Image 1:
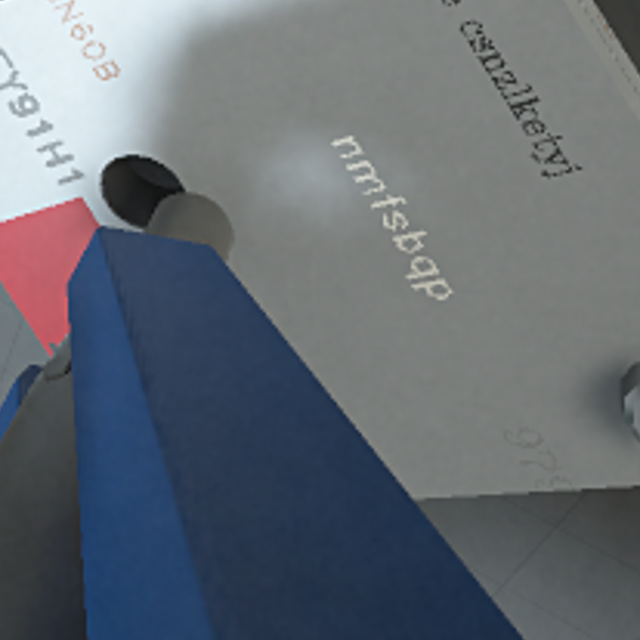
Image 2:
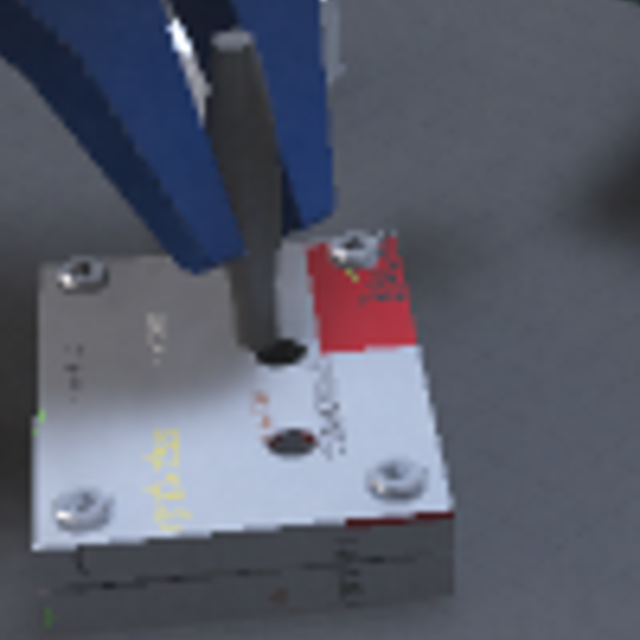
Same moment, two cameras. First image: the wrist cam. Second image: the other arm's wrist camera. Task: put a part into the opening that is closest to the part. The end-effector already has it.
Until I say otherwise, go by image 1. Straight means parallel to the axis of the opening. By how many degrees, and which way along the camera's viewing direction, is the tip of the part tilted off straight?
2° away from the camera
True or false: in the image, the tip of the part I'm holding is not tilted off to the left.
True
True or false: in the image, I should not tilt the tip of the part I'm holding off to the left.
False
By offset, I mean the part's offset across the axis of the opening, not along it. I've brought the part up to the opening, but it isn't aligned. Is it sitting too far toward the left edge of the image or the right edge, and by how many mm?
The right edge, 4.0 mm
